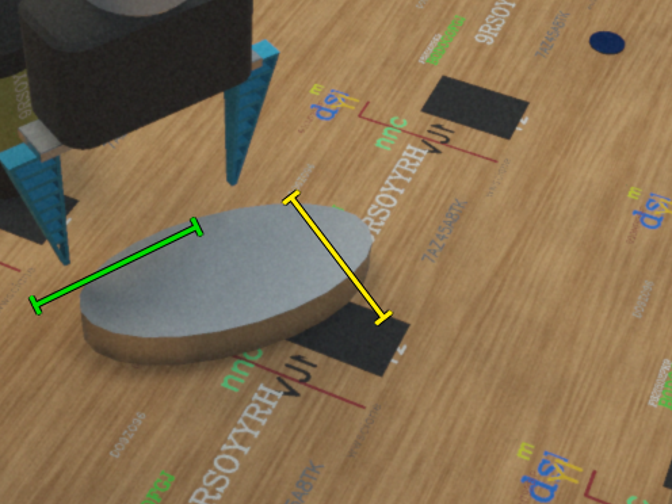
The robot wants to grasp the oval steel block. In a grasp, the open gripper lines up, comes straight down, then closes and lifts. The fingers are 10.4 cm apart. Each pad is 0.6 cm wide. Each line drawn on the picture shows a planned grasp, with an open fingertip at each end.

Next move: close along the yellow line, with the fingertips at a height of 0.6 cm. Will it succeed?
No
